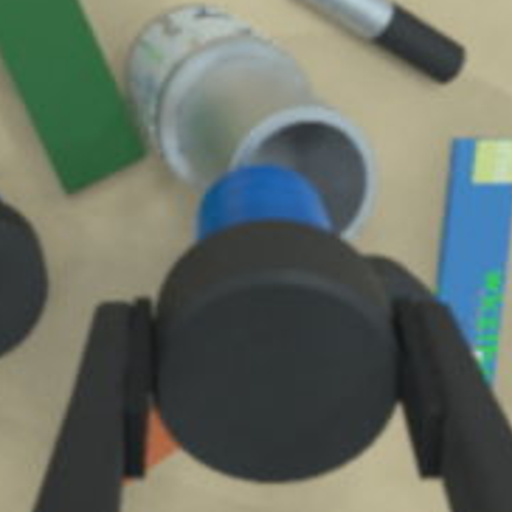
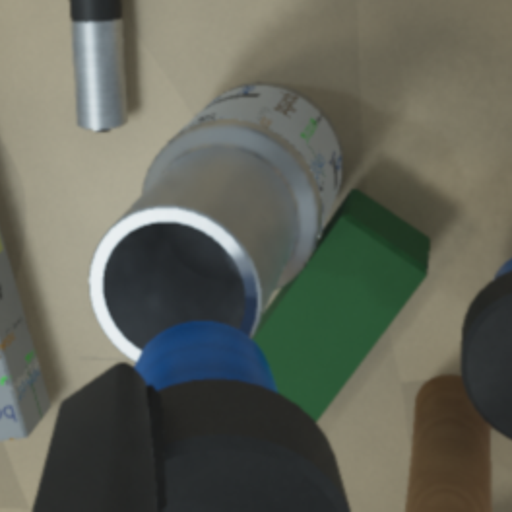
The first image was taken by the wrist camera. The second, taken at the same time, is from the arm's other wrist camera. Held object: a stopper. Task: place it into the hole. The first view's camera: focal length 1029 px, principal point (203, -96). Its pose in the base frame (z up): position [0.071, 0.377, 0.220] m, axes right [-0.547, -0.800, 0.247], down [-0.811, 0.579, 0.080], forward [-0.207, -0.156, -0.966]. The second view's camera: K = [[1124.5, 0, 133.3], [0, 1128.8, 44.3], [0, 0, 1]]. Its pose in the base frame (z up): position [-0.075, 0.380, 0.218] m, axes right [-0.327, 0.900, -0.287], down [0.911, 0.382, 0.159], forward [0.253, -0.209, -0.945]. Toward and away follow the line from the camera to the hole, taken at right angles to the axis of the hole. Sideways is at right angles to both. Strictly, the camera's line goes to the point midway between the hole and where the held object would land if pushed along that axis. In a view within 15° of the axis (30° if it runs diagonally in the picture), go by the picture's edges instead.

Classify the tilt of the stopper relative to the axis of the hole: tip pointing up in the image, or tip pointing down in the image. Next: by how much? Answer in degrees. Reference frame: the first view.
10.2 deg up
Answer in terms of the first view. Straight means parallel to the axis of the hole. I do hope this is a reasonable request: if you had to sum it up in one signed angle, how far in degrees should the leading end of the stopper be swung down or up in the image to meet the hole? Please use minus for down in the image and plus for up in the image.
-10.2°
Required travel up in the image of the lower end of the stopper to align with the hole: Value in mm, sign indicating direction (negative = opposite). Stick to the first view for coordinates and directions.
0.8
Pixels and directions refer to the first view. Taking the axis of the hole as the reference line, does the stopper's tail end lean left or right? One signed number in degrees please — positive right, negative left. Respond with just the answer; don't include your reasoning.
-14.1
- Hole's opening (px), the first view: (304, 186)
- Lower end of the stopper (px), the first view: (260, 221)
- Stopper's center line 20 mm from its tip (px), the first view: (269, 311)
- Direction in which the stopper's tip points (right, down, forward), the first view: [0.00, -0.26, 0.97]
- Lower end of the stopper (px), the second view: (201, 384)
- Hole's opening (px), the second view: (172, 292)
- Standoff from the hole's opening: 10.1 mm
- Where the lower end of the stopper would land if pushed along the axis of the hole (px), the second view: (218, 352)
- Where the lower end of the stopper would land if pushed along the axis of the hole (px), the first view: (240, 196)
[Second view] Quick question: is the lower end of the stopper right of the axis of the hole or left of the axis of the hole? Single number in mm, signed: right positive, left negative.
9.6
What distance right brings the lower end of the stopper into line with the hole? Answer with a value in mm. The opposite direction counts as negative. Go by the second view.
-9.6
